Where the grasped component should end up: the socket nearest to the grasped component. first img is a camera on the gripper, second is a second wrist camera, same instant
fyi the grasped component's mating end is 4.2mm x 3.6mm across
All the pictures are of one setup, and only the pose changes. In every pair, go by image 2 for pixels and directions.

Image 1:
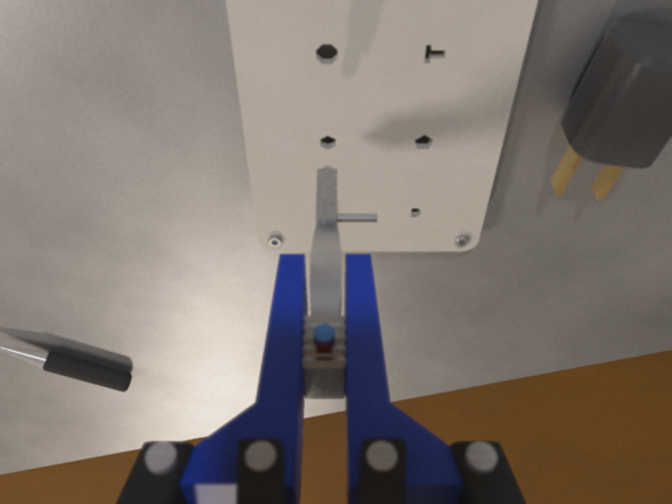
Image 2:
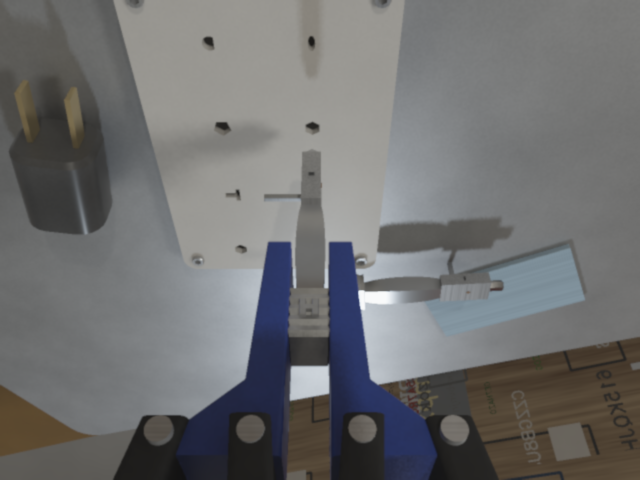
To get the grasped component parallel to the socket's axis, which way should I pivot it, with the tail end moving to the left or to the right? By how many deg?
0°
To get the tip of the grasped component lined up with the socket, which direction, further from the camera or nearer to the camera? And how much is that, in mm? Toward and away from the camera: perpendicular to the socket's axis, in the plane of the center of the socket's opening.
0.0 mm
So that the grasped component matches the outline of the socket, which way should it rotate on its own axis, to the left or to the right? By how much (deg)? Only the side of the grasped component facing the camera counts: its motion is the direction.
0°
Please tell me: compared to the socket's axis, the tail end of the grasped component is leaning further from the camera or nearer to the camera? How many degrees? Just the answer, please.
0°
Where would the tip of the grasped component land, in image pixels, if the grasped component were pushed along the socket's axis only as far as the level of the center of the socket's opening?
x=312, y=128
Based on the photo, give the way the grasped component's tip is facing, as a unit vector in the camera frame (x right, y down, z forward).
[0.00, -0.73, 0.68]

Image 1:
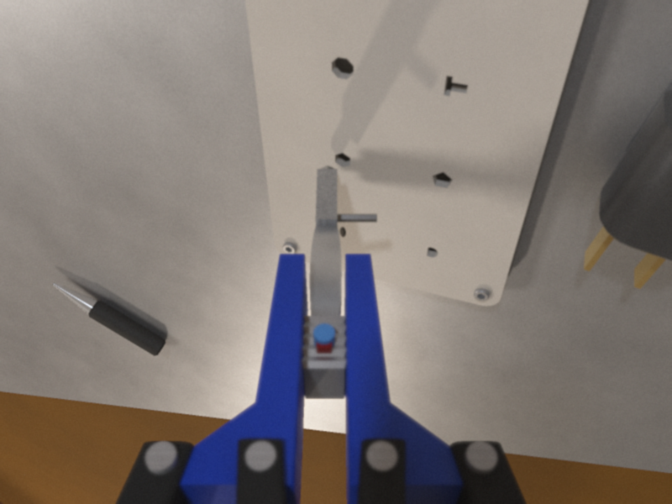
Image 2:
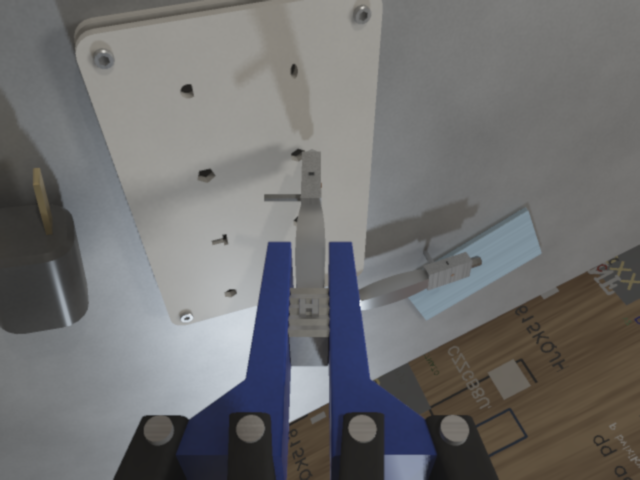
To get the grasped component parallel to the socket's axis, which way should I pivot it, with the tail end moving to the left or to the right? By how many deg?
right, 18°
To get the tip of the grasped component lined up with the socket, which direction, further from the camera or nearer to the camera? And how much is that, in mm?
further, 0.8 mm
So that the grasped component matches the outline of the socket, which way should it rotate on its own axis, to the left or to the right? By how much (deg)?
left, 1°
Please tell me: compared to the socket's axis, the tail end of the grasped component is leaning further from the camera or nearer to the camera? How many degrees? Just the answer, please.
nearer, 7°
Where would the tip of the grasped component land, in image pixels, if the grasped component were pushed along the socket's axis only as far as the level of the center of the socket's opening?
x=308, y=147
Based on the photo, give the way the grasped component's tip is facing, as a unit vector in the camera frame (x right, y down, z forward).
[0.00, -0.73, 0.68]

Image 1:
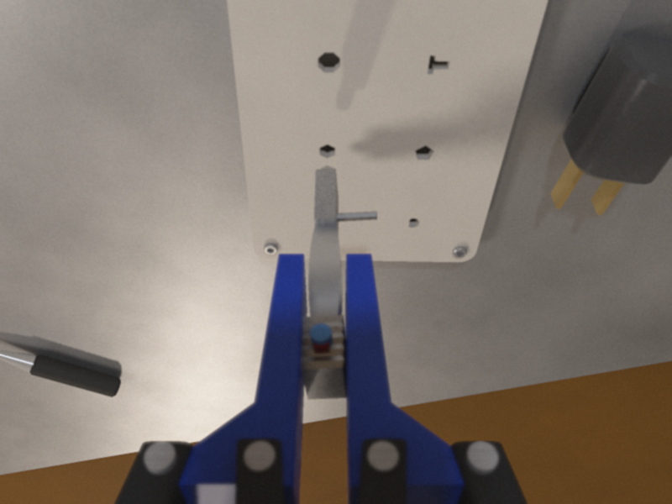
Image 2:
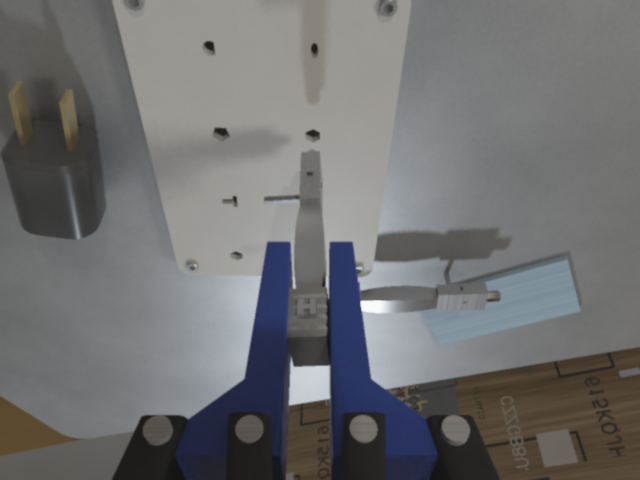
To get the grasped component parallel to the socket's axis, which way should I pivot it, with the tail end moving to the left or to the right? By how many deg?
0°
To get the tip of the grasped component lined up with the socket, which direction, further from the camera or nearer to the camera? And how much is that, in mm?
nearer, 0.1 mm
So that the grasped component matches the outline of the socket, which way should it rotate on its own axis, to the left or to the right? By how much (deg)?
right, 6°
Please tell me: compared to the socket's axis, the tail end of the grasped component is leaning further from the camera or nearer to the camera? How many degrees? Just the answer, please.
0°
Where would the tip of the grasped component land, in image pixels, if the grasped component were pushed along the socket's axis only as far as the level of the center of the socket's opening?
x=312, y=136
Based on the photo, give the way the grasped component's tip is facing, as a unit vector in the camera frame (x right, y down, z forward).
[0.00, -0.73, 0.68]

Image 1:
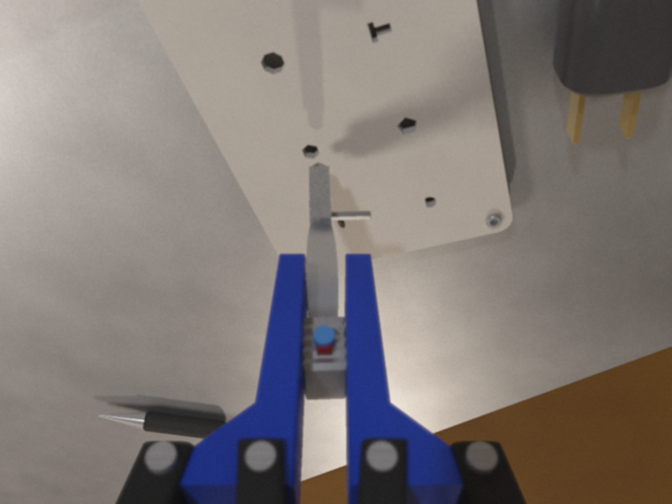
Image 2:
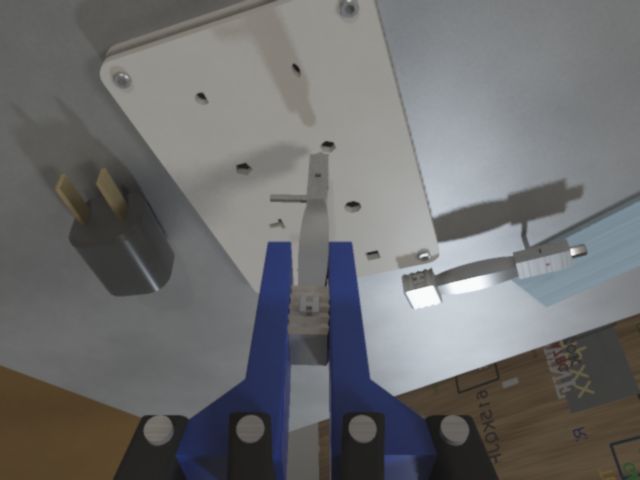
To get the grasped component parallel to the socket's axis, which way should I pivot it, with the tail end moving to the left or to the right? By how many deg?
right, 3°
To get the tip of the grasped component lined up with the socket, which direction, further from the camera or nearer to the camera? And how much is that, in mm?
further, 1.2 mm
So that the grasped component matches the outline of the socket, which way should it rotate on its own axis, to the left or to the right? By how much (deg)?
left, 18°
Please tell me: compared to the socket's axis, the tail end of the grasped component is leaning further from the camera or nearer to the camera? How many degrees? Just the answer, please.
nearer, 4°
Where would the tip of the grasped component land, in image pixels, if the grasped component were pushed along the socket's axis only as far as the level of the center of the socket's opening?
x=319, y=144
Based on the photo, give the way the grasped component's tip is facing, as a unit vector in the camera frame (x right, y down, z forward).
[0.04, -0.71, 0.70]

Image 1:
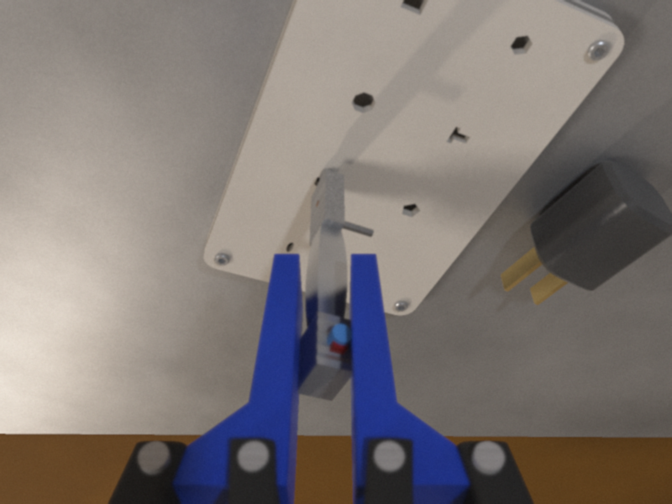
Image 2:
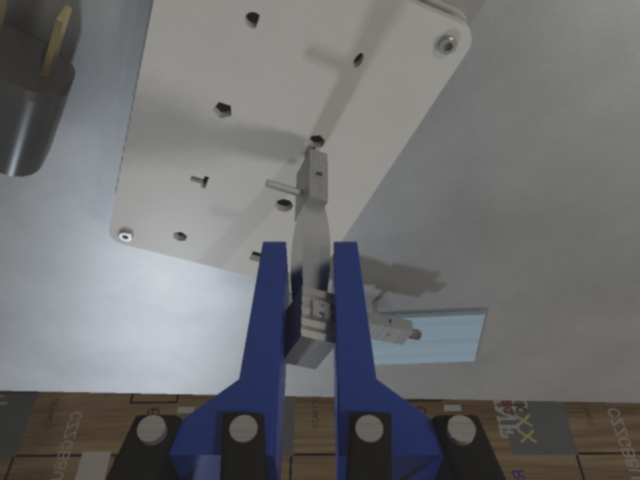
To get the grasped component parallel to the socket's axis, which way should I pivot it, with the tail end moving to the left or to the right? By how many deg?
0°
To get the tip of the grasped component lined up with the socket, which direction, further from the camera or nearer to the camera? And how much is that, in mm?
nearer, 3.5 mm
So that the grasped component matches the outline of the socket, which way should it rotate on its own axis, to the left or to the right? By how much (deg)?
0°
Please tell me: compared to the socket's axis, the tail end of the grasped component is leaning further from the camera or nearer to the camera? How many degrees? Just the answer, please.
0°
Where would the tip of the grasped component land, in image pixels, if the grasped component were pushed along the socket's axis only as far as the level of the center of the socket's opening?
x=312, y=151
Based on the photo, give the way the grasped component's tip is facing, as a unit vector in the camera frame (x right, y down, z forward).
[0.00, -0.75, 0.67]

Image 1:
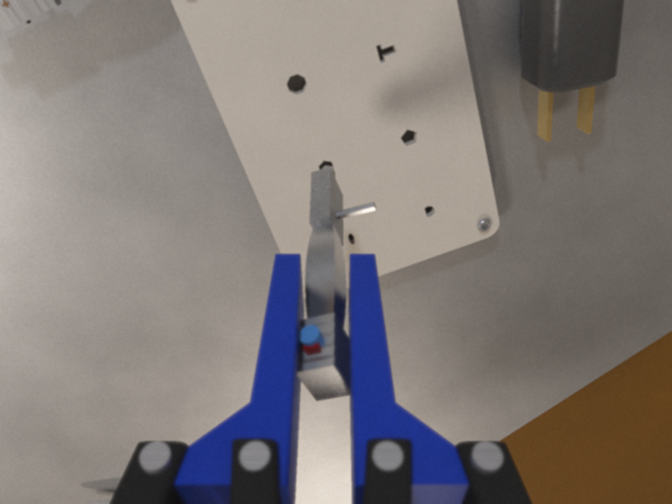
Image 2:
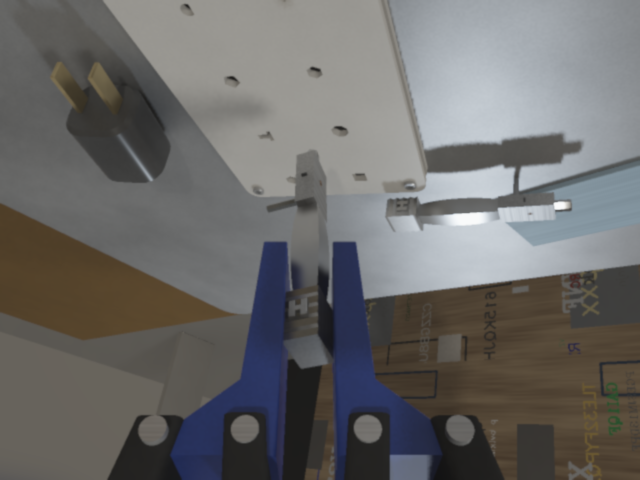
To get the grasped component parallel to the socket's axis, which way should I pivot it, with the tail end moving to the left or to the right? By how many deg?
left, 6°
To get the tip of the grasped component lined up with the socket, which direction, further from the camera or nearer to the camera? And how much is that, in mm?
nearer, 7.9 mm
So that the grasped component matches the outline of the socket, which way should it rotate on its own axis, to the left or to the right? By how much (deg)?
right, 3°
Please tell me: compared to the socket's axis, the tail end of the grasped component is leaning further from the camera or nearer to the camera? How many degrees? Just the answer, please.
nearer, 18°
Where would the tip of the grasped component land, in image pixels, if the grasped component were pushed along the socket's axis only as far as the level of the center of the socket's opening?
x=323, y=93
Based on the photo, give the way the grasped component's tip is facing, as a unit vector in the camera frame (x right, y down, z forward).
[0.00, -0.73, 0.68]
